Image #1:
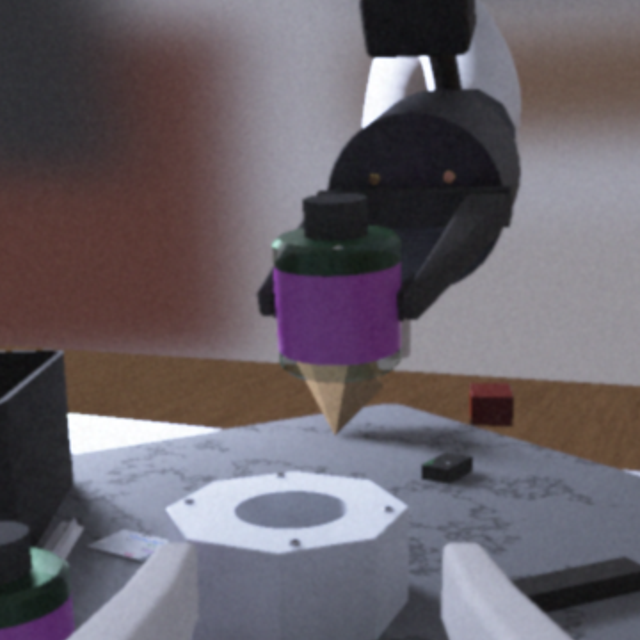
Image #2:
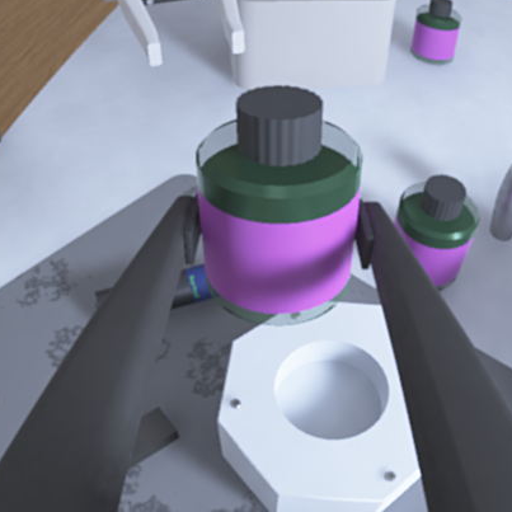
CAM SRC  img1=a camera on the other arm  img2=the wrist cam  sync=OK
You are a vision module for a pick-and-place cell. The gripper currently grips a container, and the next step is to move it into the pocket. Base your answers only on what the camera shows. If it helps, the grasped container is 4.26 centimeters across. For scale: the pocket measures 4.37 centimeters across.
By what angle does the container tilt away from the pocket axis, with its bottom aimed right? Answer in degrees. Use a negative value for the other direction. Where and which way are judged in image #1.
2
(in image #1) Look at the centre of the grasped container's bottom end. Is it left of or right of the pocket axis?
Right
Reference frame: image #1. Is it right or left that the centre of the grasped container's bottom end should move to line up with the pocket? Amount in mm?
Left, 19 mm
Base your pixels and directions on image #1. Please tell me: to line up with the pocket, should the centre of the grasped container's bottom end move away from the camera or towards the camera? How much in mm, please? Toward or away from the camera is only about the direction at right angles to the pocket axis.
Away, 14 mm
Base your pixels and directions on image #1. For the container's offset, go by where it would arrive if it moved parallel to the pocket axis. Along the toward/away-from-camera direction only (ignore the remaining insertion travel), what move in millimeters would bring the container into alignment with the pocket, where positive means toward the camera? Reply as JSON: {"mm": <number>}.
{"mm": -14}
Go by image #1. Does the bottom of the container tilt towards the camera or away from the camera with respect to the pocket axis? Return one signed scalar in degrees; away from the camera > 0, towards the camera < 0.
9
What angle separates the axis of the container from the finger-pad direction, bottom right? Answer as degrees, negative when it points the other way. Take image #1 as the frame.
-1
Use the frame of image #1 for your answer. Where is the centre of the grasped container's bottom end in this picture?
(340, 364)
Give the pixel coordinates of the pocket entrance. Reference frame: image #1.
(291, 508)
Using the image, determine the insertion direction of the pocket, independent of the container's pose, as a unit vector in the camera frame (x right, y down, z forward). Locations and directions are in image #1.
[0.02, 0.97, 0.22]
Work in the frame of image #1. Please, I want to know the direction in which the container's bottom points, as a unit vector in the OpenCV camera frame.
[0.04, 0.93, 0.37]
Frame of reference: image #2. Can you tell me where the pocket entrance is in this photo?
(332, 388)
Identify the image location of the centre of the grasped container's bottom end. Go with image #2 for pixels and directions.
(277, 278)
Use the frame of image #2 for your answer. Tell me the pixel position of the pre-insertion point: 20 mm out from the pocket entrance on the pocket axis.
(339, 362)
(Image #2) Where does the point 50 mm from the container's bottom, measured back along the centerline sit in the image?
(279, 127)
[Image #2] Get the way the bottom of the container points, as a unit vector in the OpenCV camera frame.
[0.00, 0.88, 0.48]
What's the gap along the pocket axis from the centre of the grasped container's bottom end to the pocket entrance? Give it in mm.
58 mm
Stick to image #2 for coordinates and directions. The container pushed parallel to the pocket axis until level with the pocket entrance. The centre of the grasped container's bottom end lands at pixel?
(273, 370)
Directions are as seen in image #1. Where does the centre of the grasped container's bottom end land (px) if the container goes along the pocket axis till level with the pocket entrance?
(342, 520)
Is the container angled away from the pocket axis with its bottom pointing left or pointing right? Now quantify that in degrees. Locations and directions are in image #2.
Right, 3°
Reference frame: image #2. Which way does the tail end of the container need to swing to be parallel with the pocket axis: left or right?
Right
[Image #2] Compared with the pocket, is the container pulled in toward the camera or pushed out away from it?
Pushed out
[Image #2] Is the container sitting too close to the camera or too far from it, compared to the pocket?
Too far
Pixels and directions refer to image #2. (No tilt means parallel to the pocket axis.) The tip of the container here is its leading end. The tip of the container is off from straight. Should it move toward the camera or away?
away
